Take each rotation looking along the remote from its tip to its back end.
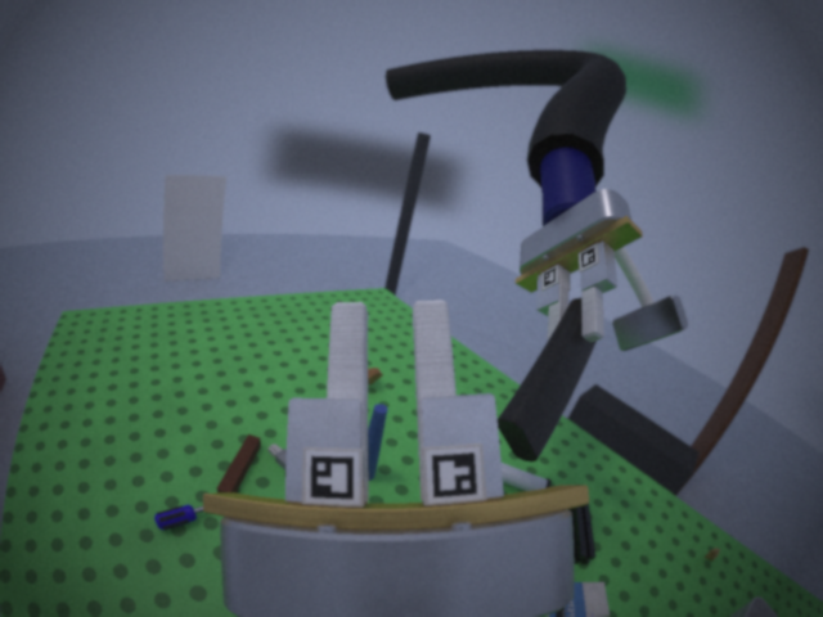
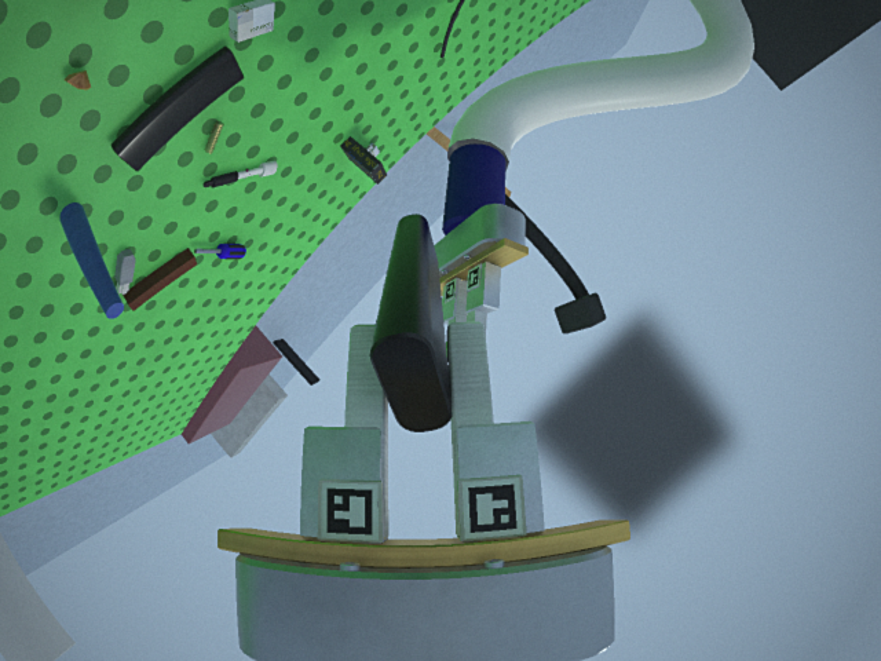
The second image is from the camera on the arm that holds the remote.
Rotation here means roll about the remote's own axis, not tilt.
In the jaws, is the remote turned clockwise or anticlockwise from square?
clockwise
